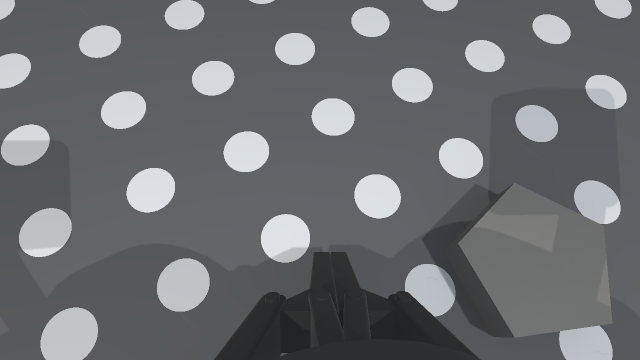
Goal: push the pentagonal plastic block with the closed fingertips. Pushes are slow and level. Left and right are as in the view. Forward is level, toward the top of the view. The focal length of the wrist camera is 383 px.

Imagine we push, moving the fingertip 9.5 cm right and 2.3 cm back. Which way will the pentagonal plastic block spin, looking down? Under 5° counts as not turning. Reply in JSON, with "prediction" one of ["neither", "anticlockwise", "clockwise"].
{"prediction": "anticlockwise"}
